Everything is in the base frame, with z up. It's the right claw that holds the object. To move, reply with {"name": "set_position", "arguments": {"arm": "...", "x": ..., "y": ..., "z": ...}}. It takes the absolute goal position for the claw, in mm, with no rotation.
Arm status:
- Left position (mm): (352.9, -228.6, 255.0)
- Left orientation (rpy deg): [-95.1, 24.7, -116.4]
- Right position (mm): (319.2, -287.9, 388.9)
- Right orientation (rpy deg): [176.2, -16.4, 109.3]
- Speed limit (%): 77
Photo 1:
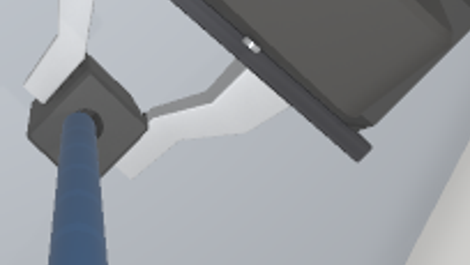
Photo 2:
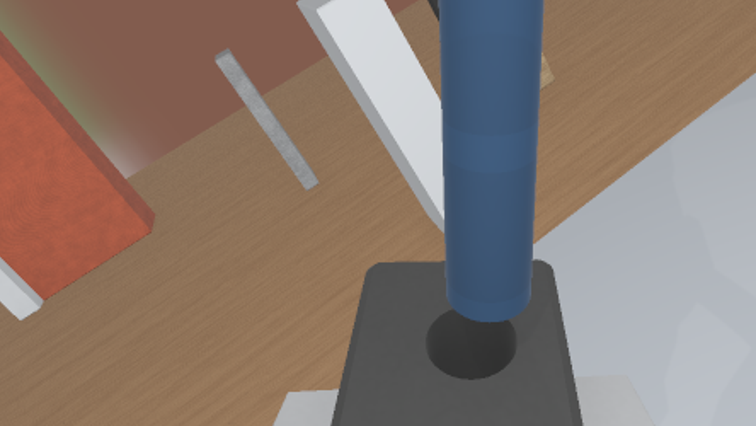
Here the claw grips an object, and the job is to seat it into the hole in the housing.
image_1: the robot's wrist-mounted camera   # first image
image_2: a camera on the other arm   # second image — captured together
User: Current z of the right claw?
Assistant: 388.9 mm

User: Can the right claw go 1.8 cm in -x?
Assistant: {"name": "set_position", "arguments": {"arm": "right", "x": 301.2, "y": -287.9, "z": 388.9}}
